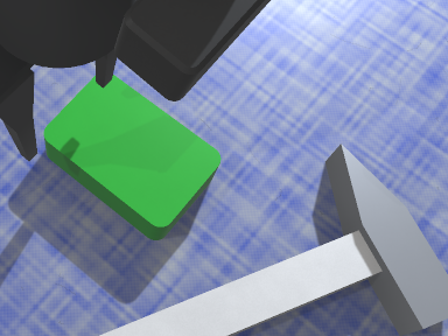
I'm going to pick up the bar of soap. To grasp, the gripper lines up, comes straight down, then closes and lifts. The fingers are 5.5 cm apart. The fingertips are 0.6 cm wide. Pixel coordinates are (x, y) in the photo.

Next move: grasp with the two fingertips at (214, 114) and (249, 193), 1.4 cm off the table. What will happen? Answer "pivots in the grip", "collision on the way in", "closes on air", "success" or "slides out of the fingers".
closes on air
